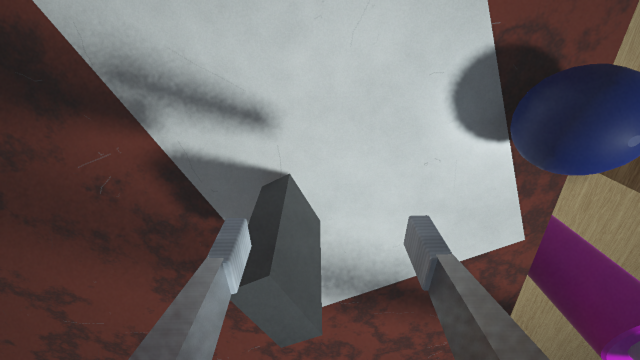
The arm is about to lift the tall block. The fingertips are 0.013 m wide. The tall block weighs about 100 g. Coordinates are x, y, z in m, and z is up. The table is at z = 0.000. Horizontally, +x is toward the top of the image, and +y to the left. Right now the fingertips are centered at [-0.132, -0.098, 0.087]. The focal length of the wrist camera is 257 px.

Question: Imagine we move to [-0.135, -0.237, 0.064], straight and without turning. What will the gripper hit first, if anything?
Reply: Nothing
